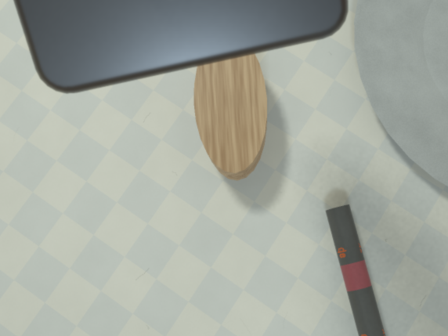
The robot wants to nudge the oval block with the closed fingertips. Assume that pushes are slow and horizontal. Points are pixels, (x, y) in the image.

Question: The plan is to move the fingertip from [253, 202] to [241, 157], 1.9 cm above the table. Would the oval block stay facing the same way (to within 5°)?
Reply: Yes.
